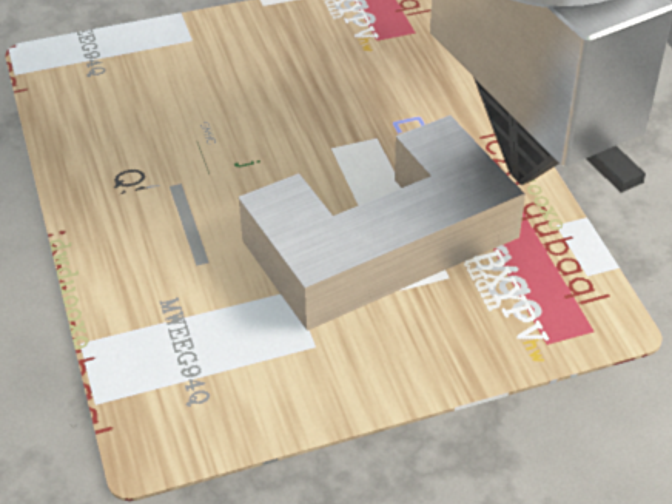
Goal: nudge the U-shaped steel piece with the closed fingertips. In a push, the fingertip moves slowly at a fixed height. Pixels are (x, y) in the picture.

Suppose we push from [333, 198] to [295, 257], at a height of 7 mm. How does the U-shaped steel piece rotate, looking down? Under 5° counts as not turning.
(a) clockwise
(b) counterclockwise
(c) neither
b
